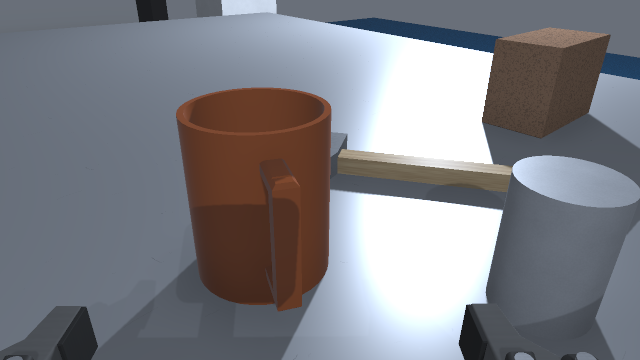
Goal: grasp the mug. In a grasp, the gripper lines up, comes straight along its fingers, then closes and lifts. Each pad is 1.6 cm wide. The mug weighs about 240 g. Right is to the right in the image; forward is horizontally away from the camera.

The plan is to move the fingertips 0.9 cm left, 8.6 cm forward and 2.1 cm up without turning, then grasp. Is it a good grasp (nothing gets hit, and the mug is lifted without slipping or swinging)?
No
